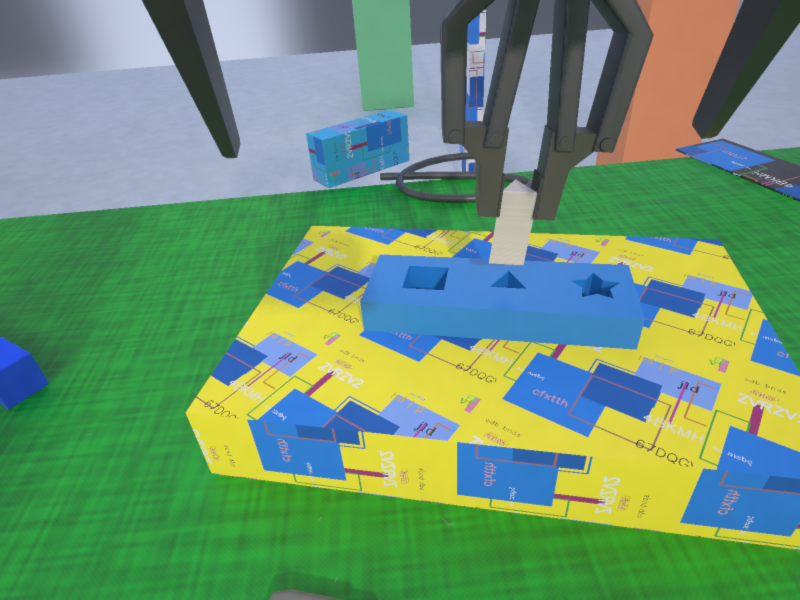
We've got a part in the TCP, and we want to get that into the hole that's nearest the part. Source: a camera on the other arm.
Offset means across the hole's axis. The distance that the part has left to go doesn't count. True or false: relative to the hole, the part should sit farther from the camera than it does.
True

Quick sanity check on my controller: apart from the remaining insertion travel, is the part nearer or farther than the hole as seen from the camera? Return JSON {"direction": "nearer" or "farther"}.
{"direction": "nearer"}

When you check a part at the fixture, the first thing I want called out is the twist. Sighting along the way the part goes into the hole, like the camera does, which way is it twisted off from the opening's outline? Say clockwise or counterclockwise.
counterclockwise

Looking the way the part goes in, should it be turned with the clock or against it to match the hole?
With it

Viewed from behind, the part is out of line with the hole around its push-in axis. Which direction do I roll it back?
Clockwise

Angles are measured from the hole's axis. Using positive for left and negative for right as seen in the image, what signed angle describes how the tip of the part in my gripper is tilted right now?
6.2°

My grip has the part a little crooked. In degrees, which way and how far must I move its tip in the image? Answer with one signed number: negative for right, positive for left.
-6.2°

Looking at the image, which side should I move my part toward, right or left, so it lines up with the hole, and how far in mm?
Right, 2.2 mm

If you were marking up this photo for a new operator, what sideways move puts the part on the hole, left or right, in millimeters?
Right, 2.2 mm

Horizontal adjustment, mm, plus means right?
2.2 mm
